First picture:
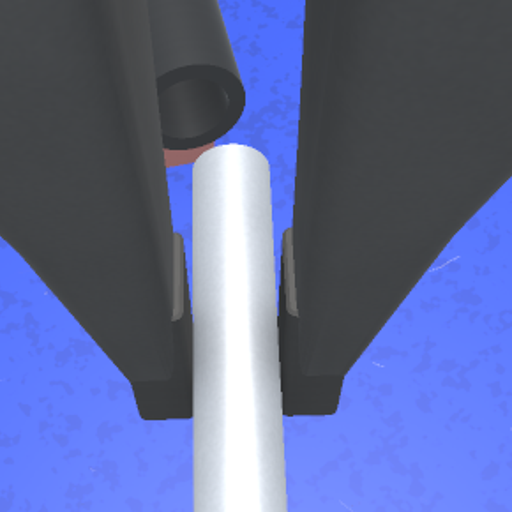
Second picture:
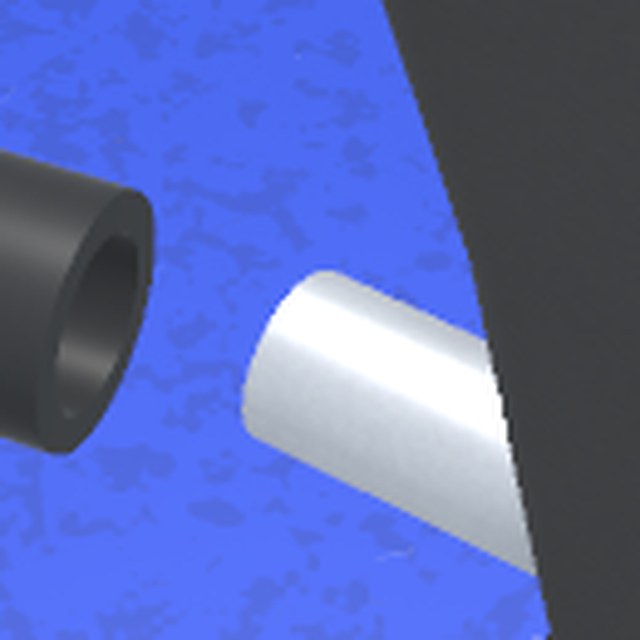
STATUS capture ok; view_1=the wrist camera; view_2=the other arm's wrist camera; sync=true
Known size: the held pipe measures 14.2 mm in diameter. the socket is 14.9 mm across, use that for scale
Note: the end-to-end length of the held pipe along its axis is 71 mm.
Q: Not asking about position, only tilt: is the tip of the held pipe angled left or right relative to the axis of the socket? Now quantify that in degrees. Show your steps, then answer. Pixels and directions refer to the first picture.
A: Tip at (230, 171)
50 mm back along its center line: (237, 417)
If it were straight, that would be at (298, 413)
The difference has a component of 59.3 px left
At about 6.26 px/mm, that's 59.3 / 6.26 = 9.5 mm
Its rear end leans asin(9.5 / 50) = 11° that way, so its tip points right
Answer: right, 11°
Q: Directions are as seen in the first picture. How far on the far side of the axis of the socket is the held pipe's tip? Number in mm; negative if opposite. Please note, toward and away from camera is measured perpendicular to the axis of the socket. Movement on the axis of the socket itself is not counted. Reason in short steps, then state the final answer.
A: The first picture: tip at (230, 171), socket at (189, 109)
The second picture: tip at (294, 354), socket at (98, 323)
Let g be the gap along the axis, d the offset away from the first picture's camera, and s the offset to the right in the first picture
s ≈ 4.3 mm
In the first picture it looks 12.4 mm out along the axis: 0.73 g + 0.68 d - 0.01 s = 12.4
In the second picture it looks 15.2 mm out along the axis: 0.95 g + 0.27 d + 0.17 s = 15.2
Solving: g = 14.4 mm, d = 2.8 mm
Answer: +2.8
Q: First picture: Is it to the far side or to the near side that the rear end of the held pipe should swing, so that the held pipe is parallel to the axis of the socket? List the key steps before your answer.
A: If it were straight, the held pipe would be seen about 51° from end-on
It's seen about 49° from end-on
Its rear end leans 51 - 49 = 2° to the near side, so its tip points to the far side
Answer: far side
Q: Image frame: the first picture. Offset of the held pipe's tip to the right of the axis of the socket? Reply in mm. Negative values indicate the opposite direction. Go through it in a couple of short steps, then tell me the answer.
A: Tip at (230, 171), socket at (189, 109)
Gap along the axis ≈ 14.5 mm
Pushed straight in, it lands at (214, 112)
Its miss has a component of 22.9 px right
Scale that way ≈ 5.3 px/mm
Offset = 22.9 / 5.3 = 4.3 mm
Answer: +4.3
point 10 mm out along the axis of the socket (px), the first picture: (200, 150)
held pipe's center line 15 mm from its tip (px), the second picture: (460, 433)
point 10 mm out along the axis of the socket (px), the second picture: (216, 360)
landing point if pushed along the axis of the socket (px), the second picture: (124, 301)
